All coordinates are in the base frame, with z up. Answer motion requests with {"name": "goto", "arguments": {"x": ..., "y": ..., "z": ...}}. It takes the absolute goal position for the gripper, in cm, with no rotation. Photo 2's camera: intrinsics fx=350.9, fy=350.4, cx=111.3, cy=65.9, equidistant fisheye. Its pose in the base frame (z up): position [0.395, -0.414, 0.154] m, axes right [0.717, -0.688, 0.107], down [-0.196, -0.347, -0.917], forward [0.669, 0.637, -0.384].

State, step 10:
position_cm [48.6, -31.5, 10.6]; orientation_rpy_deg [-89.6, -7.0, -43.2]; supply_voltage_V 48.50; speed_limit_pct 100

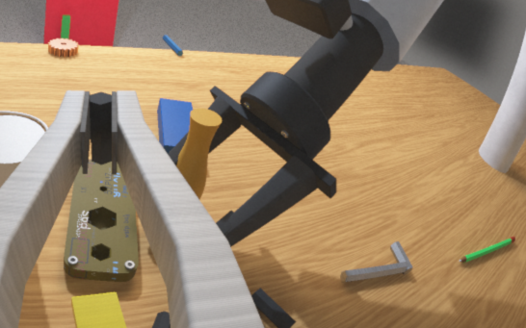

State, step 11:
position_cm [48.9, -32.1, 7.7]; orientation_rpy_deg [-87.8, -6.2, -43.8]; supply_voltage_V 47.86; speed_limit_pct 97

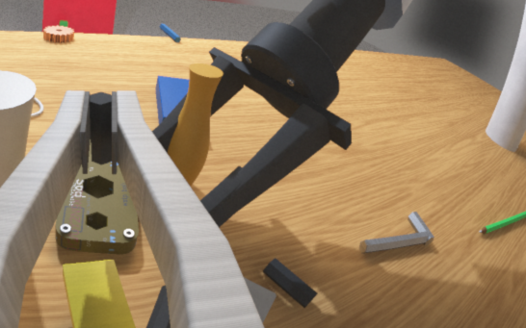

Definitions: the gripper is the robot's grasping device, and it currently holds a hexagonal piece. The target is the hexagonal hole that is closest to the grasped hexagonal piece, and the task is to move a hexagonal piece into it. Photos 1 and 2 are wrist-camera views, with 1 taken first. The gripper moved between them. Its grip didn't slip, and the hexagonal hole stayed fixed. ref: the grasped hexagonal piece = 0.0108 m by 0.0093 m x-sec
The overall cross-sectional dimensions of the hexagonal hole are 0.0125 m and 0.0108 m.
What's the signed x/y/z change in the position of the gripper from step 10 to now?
[0.3, -0.6, -2.9]

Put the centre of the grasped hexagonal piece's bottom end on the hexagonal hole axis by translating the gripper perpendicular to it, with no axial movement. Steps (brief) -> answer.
Now at [48.9, -32.1, 7.7]
Move by [-0.1, -0.2, 0.0]
x: 48.9 - 0.1 = 48.8
y: -32.1 - 0.2 = -32.3
z: 7.7 + 0.0 = 7.7
Answer: {"name": "goto", "arguments": {"x": 48.8, "y": -32.3, "z": 7.7}}
